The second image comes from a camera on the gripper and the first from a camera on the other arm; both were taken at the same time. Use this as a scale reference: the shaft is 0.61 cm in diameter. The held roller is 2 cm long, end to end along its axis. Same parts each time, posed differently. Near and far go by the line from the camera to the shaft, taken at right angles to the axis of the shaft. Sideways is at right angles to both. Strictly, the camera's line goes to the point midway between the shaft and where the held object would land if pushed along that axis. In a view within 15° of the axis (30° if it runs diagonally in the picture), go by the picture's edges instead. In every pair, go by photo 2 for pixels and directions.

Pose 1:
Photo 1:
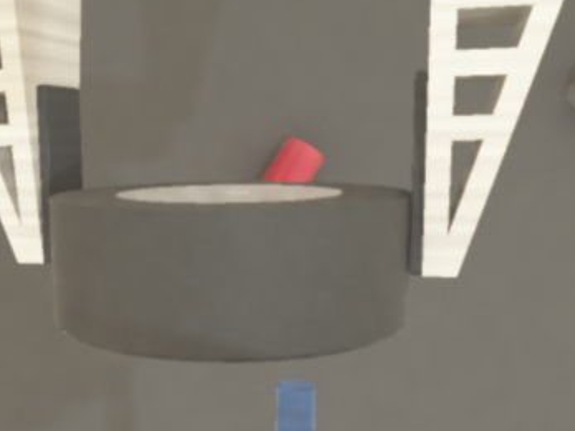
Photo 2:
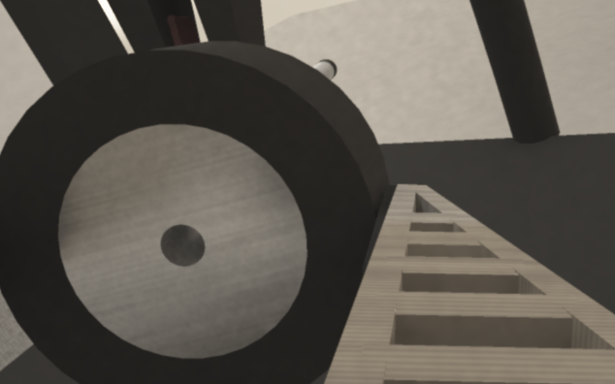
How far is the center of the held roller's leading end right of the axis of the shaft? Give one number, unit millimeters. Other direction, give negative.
+11
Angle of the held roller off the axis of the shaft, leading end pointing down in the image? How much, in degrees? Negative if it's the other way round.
+3
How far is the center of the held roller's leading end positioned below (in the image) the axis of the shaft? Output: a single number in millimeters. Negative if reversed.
-1
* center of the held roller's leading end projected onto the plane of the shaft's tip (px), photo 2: (254, 175)
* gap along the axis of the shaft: 11 mm

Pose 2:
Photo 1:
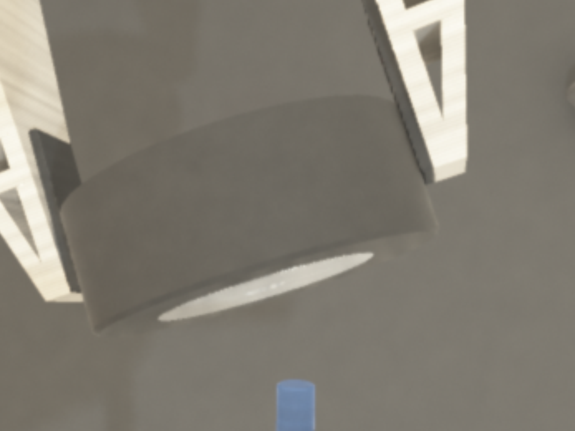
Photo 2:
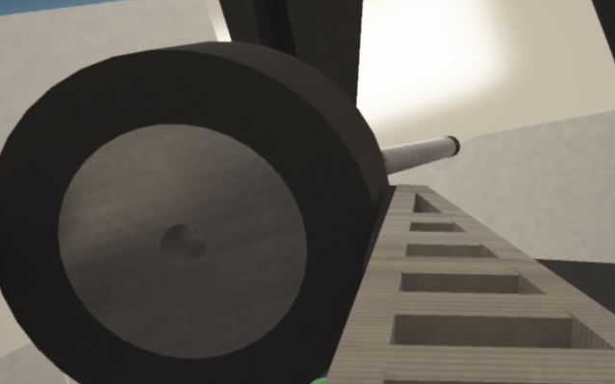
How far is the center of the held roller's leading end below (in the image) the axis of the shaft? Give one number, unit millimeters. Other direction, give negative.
0
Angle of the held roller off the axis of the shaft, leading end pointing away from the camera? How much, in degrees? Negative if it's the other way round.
+16
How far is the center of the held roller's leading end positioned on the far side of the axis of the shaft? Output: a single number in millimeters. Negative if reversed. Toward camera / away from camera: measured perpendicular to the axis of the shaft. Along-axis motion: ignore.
-5
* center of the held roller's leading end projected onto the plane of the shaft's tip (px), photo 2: (285, 185)
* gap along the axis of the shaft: 15 mm

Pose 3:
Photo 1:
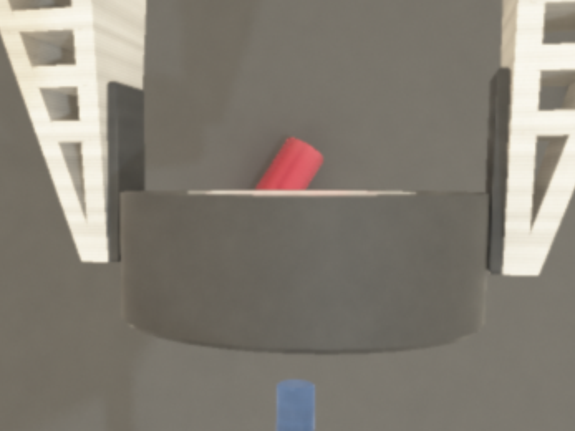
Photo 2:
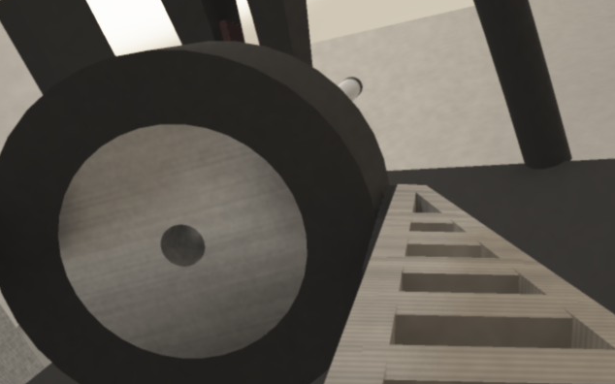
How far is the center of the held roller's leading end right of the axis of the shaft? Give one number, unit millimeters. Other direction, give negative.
0
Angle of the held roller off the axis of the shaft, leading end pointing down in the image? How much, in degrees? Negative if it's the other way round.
0
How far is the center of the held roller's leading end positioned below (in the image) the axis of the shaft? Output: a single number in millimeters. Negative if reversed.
0
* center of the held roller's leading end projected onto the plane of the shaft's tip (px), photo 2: (254, 178)
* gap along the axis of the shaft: 11 mm

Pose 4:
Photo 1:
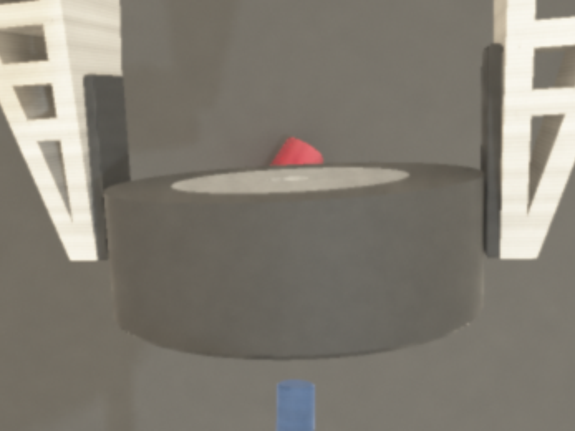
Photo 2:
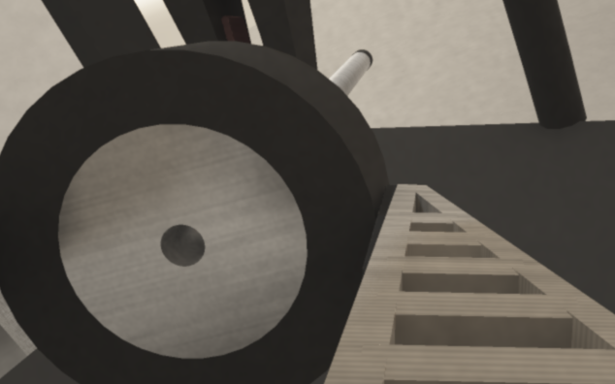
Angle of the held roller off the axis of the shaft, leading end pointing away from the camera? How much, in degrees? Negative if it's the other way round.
+6
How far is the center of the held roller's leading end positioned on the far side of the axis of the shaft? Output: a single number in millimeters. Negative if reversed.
-2
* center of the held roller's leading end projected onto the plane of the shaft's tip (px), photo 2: (260, 168)
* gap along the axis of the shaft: 13 mm

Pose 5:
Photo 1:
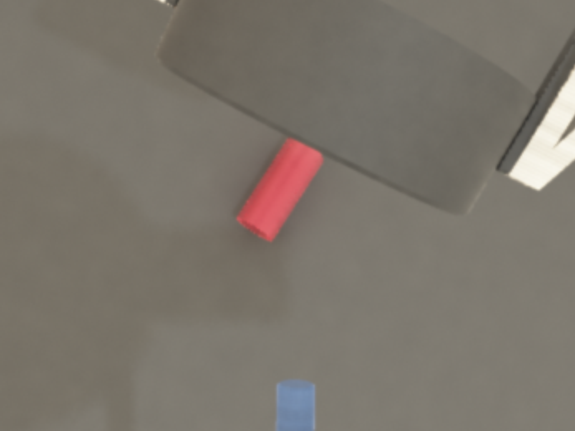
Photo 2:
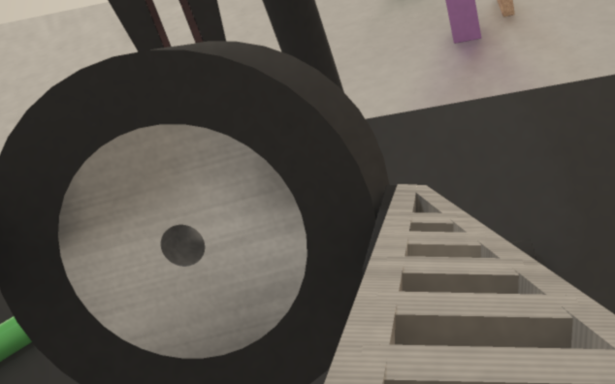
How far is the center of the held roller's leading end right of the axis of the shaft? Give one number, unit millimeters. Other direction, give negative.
-1
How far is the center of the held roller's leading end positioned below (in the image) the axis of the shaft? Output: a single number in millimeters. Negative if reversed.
+6
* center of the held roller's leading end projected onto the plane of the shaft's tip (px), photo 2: (212, 141)
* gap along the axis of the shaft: 40 mm

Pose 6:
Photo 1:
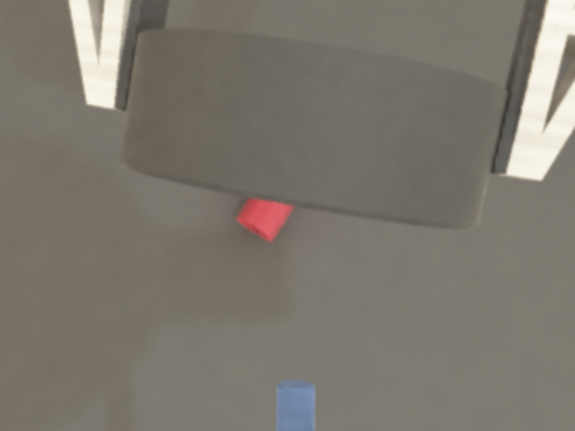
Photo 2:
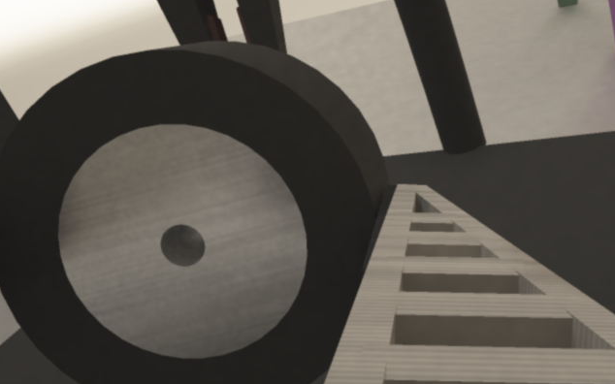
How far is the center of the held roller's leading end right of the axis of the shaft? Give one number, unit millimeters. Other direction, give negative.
+1
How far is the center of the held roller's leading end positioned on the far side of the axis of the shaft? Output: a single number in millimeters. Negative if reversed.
0
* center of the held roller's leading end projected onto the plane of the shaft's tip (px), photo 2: (259, 152)
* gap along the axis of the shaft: 30 mm
